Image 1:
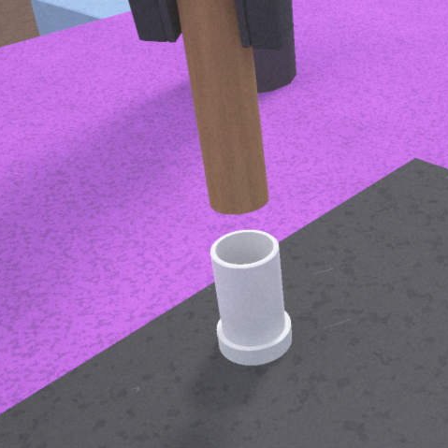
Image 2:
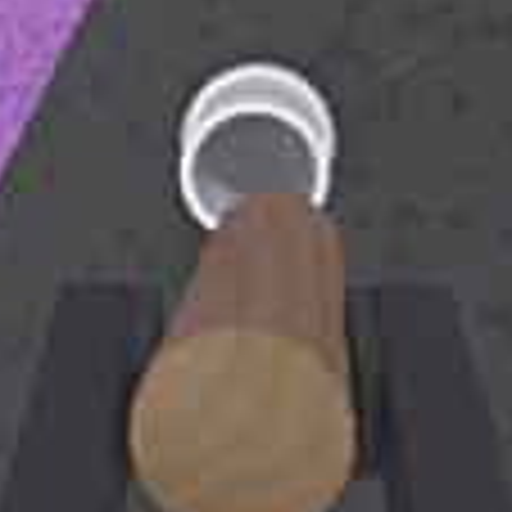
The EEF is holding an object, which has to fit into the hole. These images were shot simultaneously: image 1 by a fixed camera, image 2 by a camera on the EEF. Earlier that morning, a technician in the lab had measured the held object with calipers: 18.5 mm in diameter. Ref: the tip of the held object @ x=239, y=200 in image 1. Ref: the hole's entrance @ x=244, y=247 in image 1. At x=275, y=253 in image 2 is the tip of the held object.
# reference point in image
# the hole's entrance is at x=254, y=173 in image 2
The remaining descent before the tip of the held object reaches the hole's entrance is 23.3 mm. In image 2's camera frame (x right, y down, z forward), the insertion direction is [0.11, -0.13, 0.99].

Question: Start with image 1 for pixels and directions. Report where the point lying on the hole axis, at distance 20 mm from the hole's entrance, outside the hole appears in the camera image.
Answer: x=238, y=196
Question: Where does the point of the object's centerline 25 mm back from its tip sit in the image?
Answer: x=229, y=125
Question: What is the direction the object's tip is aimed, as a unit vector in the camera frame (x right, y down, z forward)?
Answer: [0.05, 0.85, 0.53]
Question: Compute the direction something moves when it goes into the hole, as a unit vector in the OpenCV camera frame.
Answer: [0.02, 0.82, 0.57]
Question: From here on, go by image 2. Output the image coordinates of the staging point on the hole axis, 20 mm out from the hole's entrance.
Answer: x=251, y=196
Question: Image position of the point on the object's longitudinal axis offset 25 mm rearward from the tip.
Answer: x=268, y=290
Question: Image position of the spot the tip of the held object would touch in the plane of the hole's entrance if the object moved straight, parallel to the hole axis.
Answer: x=275, y=220
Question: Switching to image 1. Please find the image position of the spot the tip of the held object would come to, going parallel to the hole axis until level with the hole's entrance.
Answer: x=246, y=261
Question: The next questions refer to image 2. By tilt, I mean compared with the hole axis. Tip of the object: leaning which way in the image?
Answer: Right
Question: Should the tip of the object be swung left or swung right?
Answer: It should be swung left.
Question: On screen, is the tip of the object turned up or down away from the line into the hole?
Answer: down
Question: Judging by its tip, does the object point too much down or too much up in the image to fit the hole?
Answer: down
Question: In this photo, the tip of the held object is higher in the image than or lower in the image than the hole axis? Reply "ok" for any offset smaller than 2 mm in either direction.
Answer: lower
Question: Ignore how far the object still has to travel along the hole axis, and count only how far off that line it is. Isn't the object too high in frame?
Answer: No
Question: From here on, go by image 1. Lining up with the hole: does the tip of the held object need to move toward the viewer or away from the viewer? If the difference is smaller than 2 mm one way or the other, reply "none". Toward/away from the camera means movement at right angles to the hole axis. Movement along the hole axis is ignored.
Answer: away
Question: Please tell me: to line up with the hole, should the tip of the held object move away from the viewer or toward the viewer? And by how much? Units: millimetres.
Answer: 8.3 mm away
